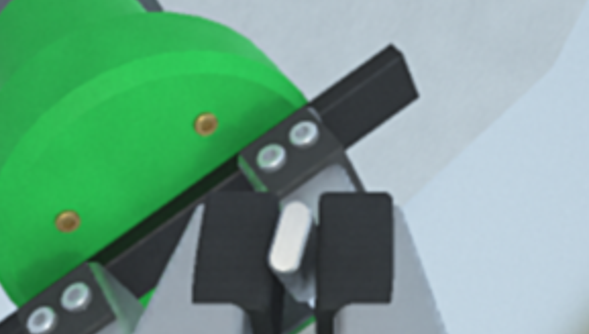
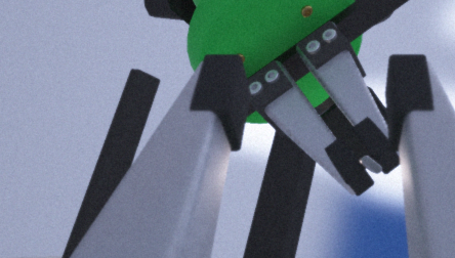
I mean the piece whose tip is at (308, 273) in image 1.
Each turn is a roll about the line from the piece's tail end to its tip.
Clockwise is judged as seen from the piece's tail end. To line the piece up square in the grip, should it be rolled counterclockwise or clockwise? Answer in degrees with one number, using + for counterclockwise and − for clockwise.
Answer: 15

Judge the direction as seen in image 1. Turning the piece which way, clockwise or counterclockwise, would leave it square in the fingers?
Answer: counterclockwise

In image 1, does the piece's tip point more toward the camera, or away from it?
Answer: away

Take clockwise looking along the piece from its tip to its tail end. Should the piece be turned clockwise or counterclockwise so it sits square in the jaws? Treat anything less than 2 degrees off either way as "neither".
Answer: clockwise

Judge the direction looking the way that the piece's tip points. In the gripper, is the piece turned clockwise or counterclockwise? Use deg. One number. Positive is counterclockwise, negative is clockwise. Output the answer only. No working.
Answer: -15
